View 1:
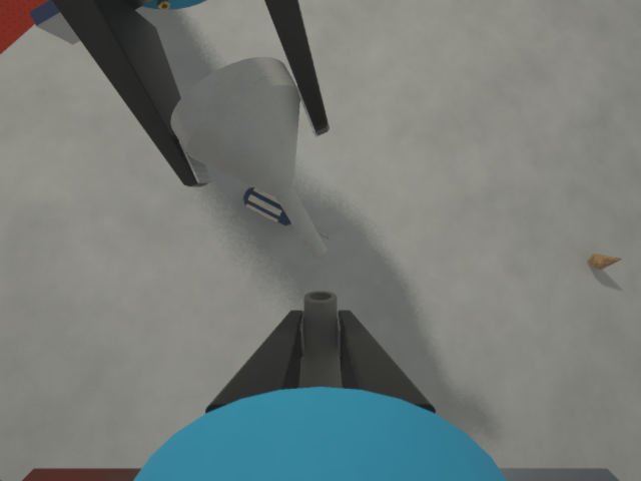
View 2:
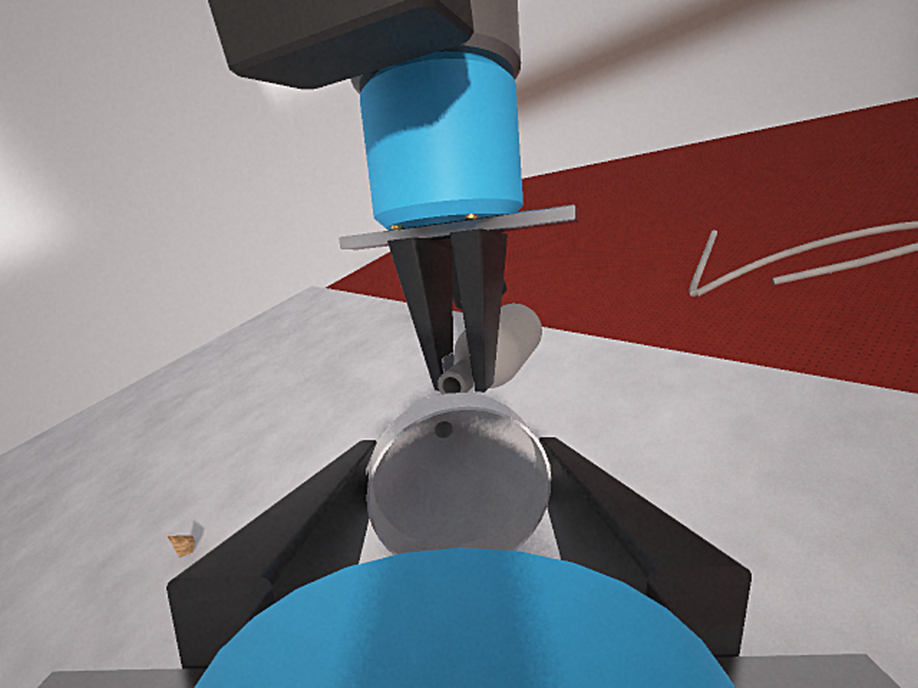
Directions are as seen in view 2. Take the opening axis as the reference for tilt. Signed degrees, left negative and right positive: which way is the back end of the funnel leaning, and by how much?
+30°
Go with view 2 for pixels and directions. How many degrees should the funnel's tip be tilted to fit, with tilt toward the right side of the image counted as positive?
30°
